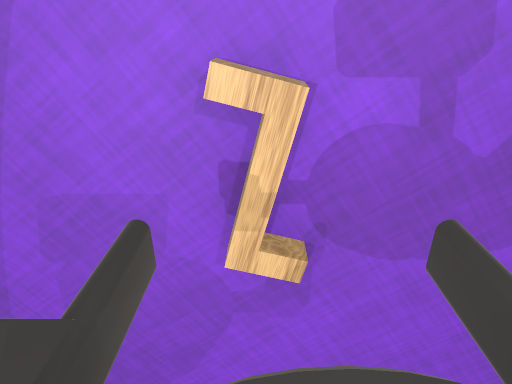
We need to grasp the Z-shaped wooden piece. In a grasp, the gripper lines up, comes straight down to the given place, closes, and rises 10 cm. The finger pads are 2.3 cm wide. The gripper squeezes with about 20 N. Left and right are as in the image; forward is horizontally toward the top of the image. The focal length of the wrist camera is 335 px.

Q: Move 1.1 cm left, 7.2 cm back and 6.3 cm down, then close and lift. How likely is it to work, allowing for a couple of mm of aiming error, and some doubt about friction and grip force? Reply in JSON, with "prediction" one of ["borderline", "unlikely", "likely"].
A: {"prediction": "unlikely"}

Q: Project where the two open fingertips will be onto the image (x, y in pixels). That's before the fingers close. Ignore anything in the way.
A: (181, 283) and (338, 283)
